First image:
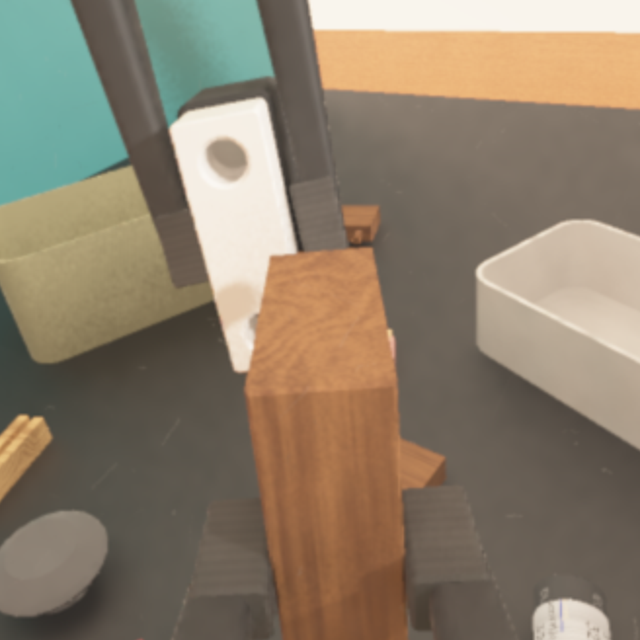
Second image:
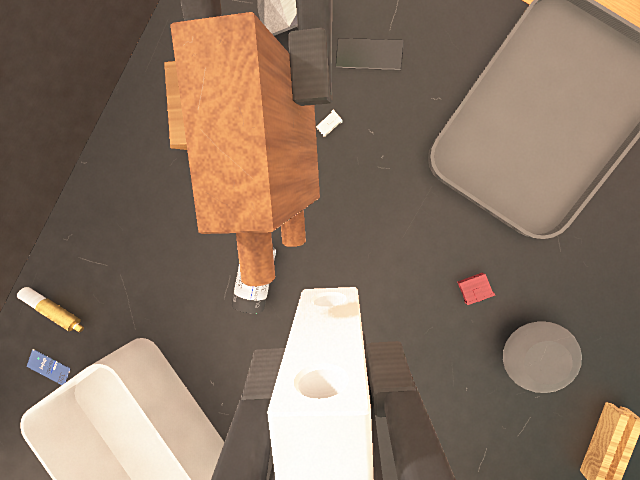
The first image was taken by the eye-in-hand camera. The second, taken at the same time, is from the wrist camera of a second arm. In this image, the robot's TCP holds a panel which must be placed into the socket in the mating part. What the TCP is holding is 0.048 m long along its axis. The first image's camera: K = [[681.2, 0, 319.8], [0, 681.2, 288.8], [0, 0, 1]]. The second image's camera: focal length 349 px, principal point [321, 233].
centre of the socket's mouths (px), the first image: [245, 252]
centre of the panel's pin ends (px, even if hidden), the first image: [332, 360]
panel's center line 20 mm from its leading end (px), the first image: [334, 429]
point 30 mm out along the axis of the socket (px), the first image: [224, 327]
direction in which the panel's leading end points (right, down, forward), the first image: [0.00, -0.41, 0.91]
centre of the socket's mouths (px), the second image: [325, 330]
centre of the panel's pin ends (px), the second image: [279, 259]
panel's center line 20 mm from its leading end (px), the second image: [272, 181]
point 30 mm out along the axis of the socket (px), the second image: [315, 188]
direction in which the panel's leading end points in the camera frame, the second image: [0.06, 0.98, 0.21]
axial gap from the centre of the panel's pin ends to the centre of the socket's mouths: 10.4 mm
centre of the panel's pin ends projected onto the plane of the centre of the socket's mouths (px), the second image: [283, 297]
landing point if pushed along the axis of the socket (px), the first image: [331, 332]
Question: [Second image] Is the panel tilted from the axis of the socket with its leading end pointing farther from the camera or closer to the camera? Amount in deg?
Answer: 1.0° closer
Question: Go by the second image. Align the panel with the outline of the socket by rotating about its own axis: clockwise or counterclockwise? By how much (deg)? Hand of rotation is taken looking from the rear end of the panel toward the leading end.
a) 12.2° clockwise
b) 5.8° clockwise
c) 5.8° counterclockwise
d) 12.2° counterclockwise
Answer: c
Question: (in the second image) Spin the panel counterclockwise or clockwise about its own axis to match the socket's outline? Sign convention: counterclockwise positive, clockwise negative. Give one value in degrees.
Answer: 5.8
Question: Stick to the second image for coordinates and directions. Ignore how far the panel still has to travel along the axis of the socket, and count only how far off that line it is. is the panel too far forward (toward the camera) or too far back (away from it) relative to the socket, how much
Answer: too far back, 20.2 mm
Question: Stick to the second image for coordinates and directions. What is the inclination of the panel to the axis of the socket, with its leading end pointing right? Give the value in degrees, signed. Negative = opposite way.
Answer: -0.5
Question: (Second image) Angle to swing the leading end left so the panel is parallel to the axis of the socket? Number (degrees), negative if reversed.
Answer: -0.5
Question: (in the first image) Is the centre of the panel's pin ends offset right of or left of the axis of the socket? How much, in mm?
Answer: 17.0 mm right
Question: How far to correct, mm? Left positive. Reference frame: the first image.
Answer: 17.0 mm
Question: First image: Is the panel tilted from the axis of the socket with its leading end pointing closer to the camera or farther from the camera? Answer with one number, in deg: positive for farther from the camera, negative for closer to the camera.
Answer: -1.1
